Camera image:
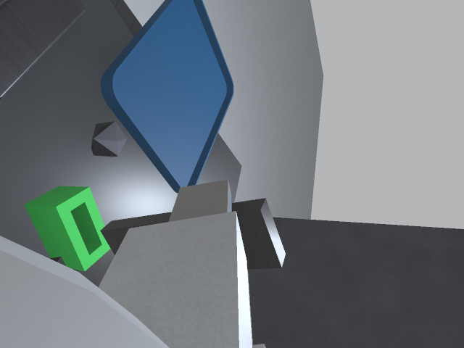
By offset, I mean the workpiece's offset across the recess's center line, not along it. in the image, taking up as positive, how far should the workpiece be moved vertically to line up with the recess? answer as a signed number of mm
+8.0 mm
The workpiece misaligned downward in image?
Yes
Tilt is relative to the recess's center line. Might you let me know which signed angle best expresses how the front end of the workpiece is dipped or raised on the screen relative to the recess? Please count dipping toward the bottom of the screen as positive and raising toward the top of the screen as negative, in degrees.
+9°
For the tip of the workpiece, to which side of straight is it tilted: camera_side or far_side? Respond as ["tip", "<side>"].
["tip", "far_side"]
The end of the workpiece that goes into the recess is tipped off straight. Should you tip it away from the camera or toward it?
toward
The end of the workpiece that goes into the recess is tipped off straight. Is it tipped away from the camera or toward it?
away
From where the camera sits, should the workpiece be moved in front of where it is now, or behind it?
behind
